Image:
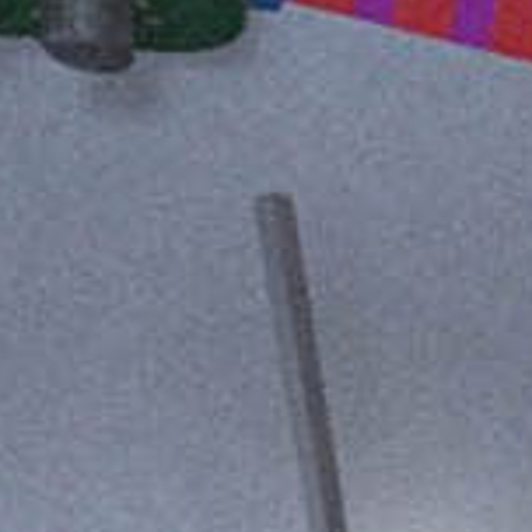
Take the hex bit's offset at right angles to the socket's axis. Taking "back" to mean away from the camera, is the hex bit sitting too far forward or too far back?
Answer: too far back

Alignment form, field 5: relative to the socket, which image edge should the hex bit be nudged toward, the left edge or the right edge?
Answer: Left edge

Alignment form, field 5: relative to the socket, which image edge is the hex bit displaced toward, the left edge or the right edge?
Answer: Right edge

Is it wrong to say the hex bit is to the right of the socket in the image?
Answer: No

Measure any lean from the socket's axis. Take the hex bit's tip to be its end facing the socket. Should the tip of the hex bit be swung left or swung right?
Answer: It should be swung right.

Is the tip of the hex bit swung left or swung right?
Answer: It's swung left.
